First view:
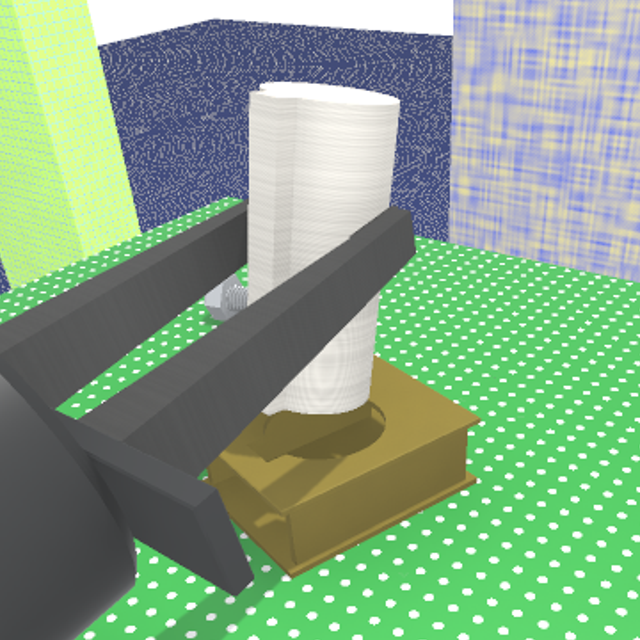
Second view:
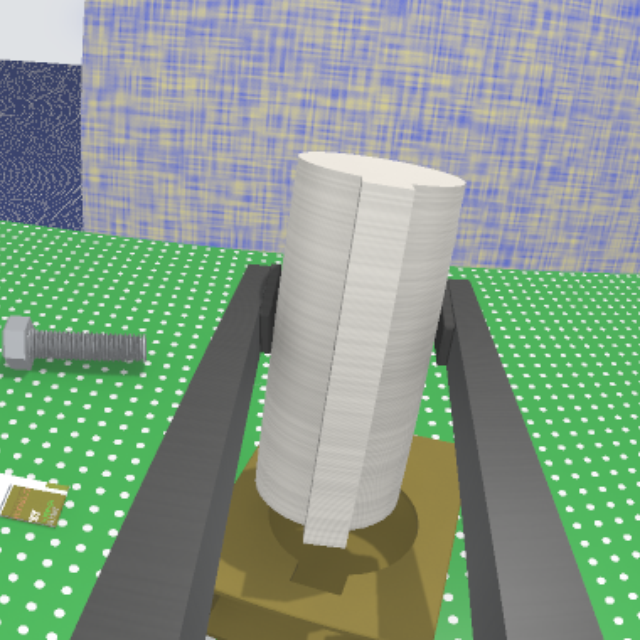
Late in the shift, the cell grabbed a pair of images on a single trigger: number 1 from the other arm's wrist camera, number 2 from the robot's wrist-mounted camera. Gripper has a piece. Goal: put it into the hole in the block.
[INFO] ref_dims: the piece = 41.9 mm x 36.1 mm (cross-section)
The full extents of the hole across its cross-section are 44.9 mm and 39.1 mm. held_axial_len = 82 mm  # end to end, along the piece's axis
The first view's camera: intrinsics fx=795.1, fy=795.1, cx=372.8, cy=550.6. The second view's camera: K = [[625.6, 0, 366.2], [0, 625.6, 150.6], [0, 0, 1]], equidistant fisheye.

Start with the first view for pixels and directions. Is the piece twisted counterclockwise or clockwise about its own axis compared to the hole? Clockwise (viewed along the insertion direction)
Counterclockwise

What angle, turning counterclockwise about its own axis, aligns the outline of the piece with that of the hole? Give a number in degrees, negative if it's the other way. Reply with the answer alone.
-14

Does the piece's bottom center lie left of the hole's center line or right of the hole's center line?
Left

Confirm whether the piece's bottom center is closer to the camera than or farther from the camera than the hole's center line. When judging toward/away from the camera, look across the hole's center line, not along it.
Farther

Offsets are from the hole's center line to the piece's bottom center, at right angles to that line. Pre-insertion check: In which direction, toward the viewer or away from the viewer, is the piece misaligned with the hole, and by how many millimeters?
Away from the viewer, 4.7 mm

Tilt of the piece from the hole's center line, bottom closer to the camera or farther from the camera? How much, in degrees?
5 deg closer

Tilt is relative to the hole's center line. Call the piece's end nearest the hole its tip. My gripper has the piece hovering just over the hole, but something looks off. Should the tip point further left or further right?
Further right.

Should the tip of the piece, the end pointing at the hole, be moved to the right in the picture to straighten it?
Yes
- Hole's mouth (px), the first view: (324, 424)
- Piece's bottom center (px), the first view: (312, 388)
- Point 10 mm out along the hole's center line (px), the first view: (322, 396)
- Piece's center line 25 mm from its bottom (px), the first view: (317, 310)
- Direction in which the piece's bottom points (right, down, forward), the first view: [-0.10, 0.81, 0.58]
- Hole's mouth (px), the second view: (344, 516)
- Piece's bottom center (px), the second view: (327, 484)
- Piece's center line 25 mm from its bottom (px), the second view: (341, 402)
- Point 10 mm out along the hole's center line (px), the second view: (348, 491)
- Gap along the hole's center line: 10.5 mm
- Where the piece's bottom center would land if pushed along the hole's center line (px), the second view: (323, 510)
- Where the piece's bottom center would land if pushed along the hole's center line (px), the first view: (315, 417)

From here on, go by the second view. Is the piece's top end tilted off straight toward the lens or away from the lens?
Away from the lens, 10 degrees.

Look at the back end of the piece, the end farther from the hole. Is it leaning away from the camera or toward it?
Away
